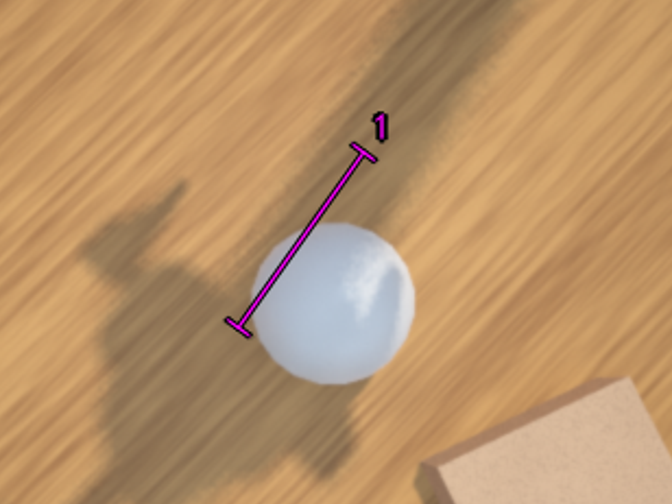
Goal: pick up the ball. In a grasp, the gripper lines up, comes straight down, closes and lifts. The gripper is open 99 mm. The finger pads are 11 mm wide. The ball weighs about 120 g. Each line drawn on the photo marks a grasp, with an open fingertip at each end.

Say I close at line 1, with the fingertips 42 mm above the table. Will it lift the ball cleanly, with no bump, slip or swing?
No
